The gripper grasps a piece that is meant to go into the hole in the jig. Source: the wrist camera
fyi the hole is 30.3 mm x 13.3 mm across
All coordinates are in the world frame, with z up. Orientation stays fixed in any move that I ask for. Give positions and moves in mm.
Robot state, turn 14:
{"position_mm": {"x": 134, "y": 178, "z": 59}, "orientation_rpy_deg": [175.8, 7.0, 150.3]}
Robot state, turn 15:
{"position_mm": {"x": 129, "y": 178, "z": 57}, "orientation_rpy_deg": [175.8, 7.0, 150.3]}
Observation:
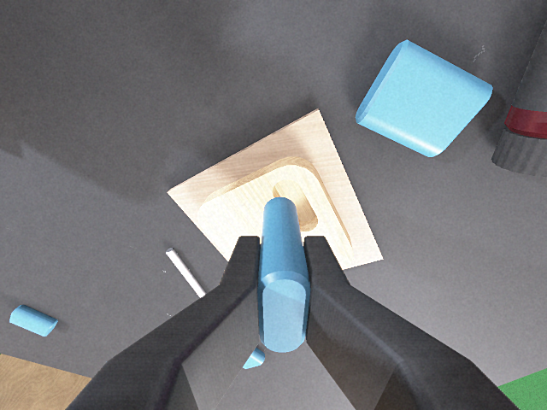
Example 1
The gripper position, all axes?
{"x": 129, "y": 178, "z": 57}

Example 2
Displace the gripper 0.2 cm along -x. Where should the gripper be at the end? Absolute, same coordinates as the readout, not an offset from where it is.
{"x": 127, "y": 178, "z": 57}

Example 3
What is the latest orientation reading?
[175.8, 7.0, 150.3]

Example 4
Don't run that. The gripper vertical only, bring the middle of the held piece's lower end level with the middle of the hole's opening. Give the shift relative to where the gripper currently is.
{"x": 0, "y": 0, "z": -23}
